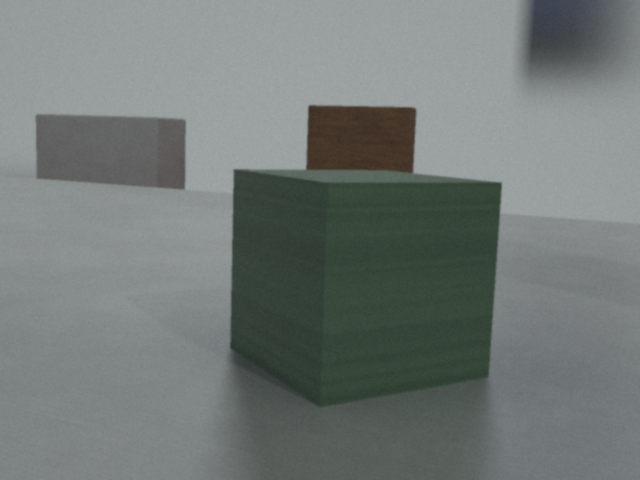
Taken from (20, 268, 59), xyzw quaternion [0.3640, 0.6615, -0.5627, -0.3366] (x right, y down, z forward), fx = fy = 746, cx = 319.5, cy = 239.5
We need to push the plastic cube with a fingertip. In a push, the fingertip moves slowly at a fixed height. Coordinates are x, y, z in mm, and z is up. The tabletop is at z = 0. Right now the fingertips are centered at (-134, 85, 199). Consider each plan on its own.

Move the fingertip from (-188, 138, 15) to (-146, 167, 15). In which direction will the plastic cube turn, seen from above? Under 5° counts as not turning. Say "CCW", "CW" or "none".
CCW

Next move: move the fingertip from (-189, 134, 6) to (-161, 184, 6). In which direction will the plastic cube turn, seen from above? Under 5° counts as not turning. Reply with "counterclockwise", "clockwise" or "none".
clockwise

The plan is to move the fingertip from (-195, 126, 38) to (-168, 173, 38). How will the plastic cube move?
It slides, and turns clockwise by about 20° (seen from above).

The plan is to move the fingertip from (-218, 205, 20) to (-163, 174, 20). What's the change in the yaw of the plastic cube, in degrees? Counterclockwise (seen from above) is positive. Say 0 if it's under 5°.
35

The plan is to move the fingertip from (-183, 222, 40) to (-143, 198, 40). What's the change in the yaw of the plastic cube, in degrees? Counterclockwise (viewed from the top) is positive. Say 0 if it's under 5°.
-50

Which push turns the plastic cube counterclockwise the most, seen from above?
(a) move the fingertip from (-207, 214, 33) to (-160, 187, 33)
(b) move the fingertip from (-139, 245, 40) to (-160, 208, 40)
(b)
